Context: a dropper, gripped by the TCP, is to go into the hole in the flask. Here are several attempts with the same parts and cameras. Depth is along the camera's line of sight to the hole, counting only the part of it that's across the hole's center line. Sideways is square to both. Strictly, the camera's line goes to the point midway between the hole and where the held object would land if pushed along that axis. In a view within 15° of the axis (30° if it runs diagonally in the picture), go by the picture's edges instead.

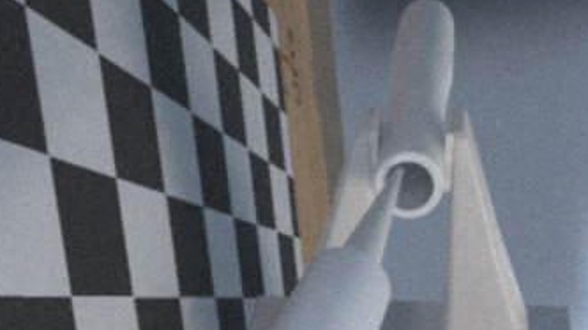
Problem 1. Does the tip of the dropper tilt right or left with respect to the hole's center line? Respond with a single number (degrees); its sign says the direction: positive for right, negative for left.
+7
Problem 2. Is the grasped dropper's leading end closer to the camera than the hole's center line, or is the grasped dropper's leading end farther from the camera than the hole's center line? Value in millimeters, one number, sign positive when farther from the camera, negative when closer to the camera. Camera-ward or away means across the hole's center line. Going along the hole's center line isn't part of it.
-3.2
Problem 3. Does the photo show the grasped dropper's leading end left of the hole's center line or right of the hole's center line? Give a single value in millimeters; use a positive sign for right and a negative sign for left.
-2.3
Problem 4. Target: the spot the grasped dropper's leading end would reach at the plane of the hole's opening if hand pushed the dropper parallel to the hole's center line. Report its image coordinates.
(399, 170)
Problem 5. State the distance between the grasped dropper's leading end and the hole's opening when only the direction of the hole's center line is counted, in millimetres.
0.3

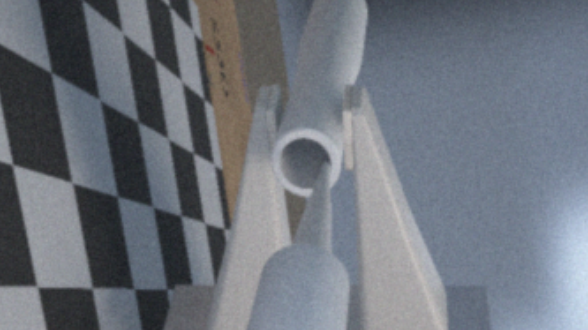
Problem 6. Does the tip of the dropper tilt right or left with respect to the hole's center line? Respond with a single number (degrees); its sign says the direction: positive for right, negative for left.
0
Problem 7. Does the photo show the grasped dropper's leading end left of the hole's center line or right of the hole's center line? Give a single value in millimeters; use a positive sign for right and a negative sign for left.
+4.3
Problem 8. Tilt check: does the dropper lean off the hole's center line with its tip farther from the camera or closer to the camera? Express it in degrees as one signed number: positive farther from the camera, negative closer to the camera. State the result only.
0
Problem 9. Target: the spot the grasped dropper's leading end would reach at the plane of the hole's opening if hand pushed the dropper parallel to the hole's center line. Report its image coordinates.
(326, 165)
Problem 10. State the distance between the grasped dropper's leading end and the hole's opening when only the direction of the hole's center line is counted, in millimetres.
0.1

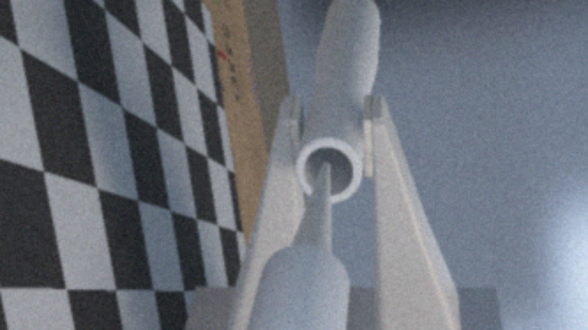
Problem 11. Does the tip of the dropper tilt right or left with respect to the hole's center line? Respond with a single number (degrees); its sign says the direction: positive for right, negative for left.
0
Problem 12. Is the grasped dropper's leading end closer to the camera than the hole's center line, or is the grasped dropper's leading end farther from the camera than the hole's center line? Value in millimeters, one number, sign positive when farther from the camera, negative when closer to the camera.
-3.5
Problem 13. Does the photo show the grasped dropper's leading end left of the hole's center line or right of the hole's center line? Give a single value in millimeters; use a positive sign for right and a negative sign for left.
-0.7
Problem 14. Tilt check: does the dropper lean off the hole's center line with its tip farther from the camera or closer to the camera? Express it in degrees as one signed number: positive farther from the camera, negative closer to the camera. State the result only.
0
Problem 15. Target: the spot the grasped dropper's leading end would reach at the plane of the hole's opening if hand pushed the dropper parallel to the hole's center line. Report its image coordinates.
(327, 155)
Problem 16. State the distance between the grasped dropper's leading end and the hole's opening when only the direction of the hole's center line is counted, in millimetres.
5.6

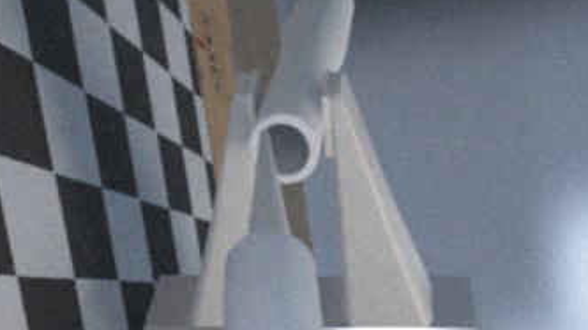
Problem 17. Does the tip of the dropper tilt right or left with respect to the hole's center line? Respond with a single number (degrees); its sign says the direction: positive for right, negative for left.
-10
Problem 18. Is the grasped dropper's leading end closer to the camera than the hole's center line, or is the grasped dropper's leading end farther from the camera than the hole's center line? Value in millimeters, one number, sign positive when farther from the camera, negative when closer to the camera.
-2.7
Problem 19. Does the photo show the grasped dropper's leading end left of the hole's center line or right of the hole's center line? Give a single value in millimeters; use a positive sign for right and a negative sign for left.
-4.8
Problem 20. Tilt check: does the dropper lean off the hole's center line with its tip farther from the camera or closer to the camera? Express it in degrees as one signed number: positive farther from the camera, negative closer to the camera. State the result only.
-2
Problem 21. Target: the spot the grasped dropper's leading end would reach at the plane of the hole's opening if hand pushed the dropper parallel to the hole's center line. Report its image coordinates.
(265, 129)
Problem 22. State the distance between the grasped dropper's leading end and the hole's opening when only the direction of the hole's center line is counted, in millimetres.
1.9

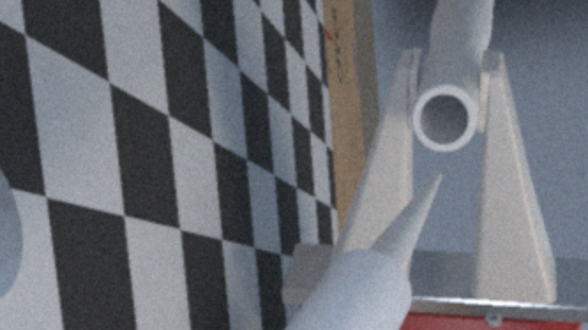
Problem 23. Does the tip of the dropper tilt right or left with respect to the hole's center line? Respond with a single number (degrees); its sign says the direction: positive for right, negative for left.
+10
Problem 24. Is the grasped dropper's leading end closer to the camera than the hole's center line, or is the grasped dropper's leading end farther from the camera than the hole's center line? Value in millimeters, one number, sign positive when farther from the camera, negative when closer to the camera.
+4.5
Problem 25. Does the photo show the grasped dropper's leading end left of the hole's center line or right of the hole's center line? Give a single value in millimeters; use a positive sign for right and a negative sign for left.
+0.9
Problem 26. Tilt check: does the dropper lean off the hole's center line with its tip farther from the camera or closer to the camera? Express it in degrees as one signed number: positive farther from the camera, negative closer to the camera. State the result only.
-1
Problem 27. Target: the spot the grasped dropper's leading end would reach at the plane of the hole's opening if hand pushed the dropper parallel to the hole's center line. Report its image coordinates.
(444, 140)
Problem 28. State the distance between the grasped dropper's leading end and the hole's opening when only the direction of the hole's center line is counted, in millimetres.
20.3

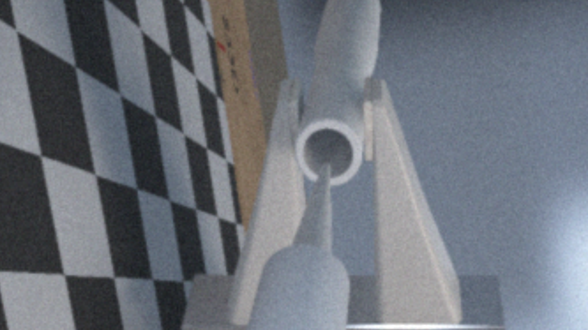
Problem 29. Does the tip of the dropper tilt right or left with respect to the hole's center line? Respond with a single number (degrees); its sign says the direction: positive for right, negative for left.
0
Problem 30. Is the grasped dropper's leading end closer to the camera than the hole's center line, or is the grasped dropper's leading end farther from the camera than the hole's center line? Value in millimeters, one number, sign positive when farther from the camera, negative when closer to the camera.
0.0
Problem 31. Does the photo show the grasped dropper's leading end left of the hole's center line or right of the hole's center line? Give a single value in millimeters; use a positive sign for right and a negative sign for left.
0.0
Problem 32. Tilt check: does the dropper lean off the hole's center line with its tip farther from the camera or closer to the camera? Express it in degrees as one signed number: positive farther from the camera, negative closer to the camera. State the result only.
0
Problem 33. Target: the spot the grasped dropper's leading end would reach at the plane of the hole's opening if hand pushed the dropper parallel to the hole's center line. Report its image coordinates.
(328, 153)
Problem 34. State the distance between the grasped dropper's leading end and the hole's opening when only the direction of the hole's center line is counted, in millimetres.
6.7

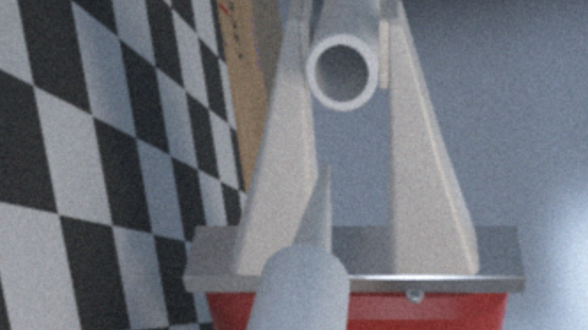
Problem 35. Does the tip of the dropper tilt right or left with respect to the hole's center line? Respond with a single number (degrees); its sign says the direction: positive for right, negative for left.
0
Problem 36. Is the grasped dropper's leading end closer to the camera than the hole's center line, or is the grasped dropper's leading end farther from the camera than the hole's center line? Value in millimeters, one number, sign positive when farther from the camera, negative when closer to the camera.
+17.0
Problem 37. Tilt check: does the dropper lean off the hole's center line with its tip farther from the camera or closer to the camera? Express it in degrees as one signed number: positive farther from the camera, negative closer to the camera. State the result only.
0
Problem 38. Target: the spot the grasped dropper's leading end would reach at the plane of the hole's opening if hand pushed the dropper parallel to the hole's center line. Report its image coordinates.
(328, 154)
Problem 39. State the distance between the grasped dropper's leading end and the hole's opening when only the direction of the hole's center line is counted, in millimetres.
6.3

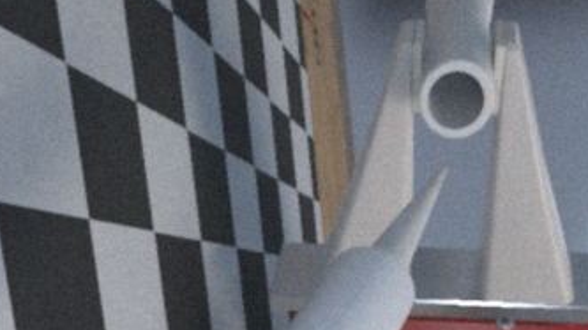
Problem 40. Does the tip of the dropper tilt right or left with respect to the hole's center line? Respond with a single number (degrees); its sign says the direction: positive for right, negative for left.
+13
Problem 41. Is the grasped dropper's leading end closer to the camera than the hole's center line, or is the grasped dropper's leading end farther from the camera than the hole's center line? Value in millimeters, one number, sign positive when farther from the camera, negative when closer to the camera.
+13.3
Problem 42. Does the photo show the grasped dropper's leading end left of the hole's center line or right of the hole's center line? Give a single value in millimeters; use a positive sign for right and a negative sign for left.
-1.9
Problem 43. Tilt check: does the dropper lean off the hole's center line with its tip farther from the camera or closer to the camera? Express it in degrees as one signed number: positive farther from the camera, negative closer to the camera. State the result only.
0
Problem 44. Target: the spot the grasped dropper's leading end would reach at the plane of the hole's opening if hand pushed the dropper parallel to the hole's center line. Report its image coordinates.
(443, 166)
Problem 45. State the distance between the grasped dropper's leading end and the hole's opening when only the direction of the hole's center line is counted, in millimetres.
1.2
